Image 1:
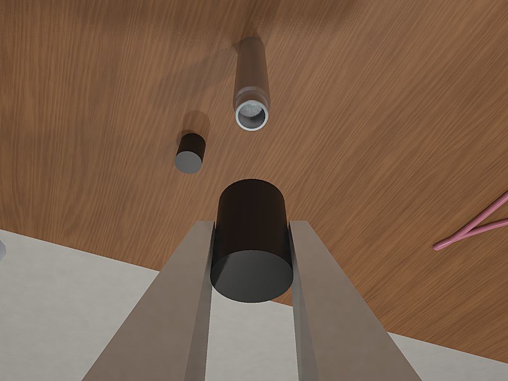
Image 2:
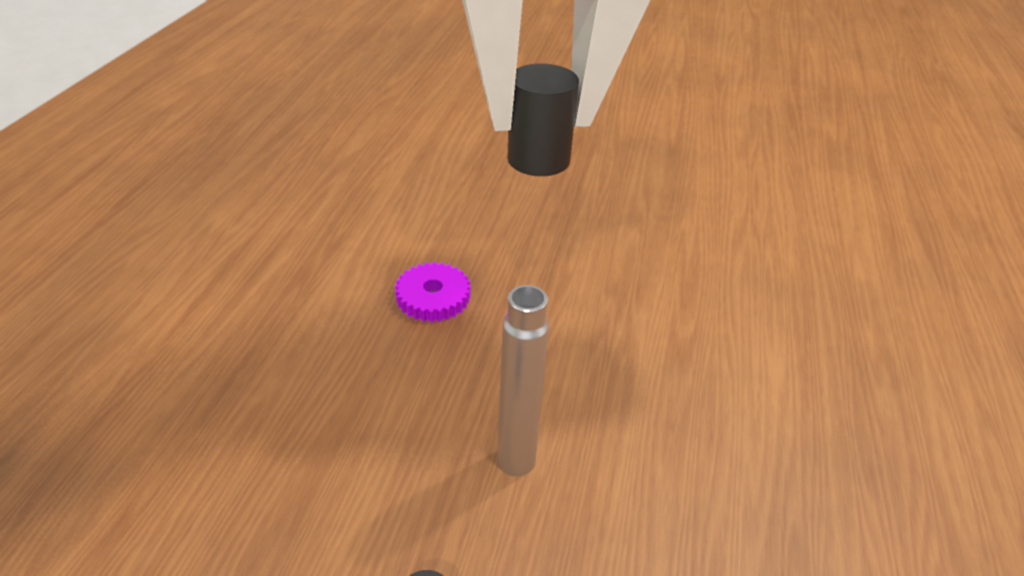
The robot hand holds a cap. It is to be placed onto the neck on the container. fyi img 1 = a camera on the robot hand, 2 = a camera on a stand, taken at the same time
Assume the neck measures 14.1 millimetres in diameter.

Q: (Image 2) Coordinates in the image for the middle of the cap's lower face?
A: [538, 159]

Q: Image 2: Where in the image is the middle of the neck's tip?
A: [528, 297]

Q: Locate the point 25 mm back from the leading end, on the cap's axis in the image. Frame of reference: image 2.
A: [544, 82]

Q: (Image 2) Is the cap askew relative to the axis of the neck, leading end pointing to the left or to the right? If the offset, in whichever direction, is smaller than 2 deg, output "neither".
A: neither

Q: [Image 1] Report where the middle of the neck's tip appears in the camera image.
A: [251, 116]

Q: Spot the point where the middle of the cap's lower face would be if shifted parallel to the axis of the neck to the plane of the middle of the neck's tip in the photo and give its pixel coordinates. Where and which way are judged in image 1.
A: [251, 118]

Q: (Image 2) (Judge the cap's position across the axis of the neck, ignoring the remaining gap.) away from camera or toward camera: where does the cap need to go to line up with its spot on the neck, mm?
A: away from camera, 0.9 mm

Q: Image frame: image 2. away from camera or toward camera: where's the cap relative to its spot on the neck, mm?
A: toward camera, 0.9 mm

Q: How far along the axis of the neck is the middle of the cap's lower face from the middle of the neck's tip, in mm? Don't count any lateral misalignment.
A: 56.9 mm

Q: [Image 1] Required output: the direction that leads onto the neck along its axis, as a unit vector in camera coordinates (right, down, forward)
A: [0.00, -0.62, 0.79]

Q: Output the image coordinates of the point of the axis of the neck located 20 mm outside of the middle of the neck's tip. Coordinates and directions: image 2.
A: [531, 253]

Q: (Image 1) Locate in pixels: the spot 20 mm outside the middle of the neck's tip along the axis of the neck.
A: [251, 139]

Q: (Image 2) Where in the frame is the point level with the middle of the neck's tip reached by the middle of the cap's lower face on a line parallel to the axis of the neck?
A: [528, 299]

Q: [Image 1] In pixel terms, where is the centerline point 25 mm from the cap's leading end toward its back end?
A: [251, 273]

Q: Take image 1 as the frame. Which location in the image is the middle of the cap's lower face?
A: [251, 204]
